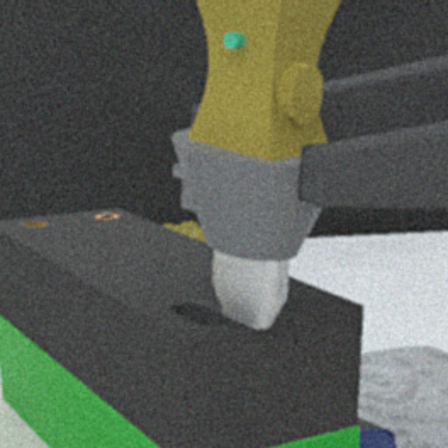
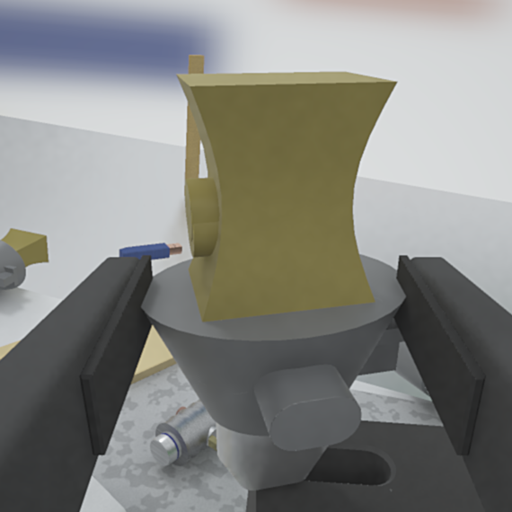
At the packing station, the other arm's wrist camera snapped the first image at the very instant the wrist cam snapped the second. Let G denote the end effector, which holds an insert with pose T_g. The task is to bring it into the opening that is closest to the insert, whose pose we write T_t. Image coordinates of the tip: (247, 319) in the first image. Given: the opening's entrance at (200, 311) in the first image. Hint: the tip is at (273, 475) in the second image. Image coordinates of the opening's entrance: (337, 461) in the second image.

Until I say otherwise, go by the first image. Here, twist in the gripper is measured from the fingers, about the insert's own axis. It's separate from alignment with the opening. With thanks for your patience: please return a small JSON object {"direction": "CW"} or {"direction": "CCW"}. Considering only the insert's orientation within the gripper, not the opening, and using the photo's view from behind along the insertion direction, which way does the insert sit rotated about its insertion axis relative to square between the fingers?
{"direction": "CCW"}

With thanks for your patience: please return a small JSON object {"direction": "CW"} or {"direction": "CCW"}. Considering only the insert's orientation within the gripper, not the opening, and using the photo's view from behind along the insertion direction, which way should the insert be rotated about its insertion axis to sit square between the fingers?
{"direction": "CW"}

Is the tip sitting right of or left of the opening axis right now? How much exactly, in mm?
Right, 13.4 mm

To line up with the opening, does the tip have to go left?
Yes

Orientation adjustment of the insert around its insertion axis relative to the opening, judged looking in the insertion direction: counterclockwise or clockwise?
clockwise

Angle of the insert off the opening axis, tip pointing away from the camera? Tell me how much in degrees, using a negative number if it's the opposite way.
5

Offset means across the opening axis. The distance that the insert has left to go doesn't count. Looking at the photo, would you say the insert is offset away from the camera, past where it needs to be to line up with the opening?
No

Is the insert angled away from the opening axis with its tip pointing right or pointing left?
Left
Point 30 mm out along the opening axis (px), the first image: (198, 207)
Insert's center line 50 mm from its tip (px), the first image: (258, 136)
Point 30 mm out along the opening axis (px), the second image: (358, 356)
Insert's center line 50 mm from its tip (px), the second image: (276, 274)
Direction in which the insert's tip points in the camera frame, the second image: [0.00, 0.91, 0.41]
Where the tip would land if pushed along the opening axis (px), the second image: (272, 478)
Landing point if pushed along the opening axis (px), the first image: (247, 322)

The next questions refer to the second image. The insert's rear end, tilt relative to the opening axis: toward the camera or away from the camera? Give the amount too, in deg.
Toward, 1 deg

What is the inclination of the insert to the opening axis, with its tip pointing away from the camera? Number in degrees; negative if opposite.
1

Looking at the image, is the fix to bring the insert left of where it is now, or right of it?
The fix is to bring it right.

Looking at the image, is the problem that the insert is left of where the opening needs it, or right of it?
It's left of it.
